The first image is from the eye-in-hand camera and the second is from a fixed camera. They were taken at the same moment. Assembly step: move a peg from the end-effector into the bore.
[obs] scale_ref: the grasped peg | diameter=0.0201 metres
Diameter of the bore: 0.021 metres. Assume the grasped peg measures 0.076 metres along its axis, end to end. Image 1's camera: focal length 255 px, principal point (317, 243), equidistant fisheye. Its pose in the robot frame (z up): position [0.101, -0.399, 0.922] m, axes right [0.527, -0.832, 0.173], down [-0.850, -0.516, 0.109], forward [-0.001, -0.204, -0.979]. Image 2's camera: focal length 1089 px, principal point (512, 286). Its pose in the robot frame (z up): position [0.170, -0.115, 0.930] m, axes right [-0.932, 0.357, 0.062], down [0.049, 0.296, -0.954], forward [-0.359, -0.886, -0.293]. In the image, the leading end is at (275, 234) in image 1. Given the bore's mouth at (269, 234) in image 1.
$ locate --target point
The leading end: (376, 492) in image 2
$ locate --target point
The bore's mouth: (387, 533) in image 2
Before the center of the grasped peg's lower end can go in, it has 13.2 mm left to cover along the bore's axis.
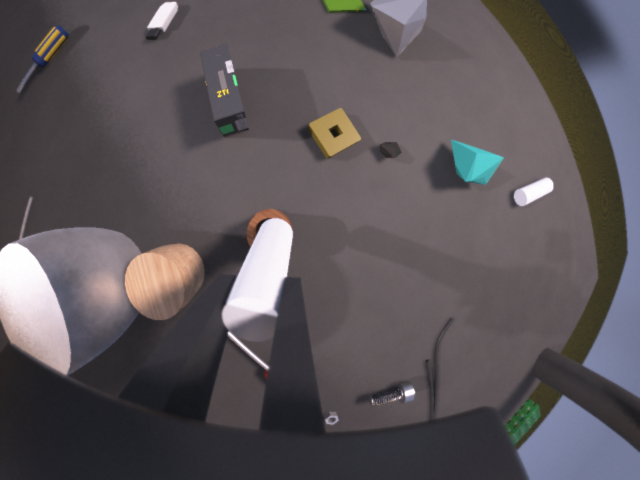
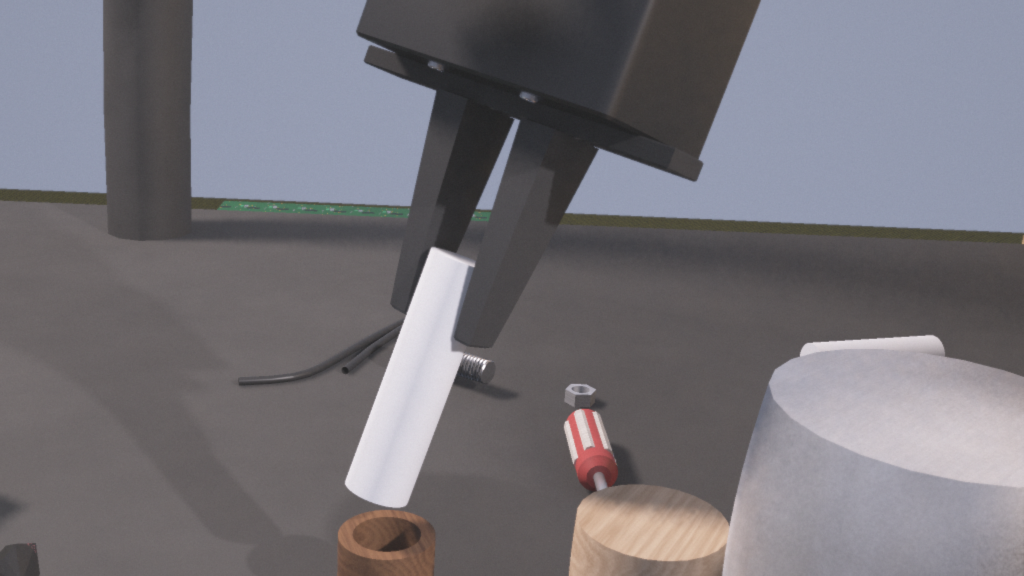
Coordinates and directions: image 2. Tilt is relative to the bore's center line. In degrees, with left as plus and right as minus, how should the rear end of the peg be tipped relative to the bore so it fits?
+18°

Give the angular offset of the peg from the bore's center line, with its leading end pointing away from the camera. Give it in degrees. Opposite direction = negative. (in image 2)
-8

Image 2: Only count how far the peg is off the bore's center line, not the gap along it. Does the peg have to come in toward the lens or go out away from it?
in

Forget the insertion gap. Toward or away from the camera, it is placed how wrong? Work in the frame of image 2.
Too far away from the camera
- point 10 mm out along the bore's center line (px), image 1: (269, 235)
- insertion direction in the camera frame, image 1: [-0.17, -0.11, 0.98]
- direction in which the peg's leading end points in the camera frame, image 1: [-0.03, -0.41, 0.91]
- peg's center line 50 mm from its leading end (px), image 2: (432, 341)
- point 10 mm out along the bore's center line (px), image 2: (388, 504)
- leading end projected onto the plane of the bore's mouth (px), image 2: (375, 530)
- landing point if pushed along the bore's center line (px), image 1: (275, 232)
